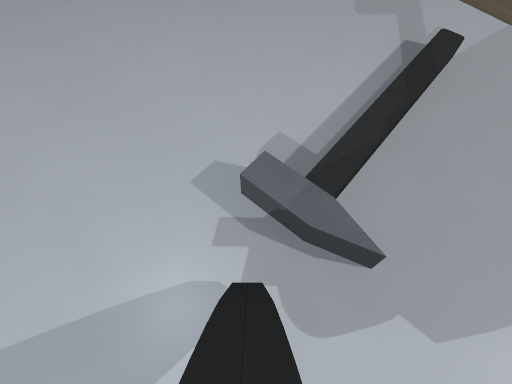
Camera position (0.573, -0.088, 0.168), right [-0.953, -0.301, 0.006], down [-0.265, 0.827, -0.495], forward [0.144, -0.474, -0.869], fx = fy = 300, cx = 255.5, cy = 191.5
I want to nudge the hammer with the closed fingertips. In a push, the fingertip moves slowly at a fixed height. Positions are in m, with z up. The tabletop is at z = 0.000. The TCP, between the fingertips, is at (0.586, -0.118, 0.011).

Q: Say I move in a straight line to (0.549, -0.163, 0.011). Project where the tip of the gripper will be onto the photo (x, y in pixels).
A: (334, 229)

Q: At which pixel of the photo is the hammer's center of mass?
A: (313, 189)

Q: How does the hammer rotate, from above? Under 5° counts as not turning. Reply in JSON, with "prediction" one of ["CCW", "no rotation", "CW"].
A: {"prediction": "CCW"}

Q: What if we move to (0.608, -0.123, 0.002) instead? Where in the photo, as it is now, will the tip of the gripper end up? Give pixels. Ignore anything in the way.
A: (212, 270)
